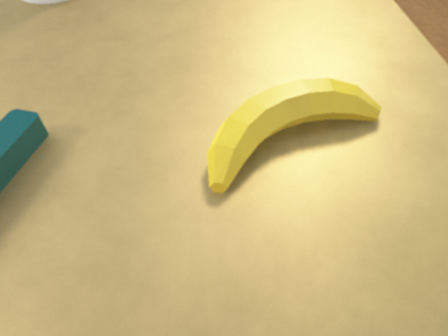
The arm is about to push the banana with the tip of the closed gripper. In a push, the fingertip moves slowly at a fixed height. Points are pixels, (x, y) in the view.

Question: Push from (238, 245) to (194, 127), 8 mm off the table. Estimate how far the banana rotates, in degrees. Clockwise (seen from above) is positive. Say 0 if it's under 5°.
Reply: 35
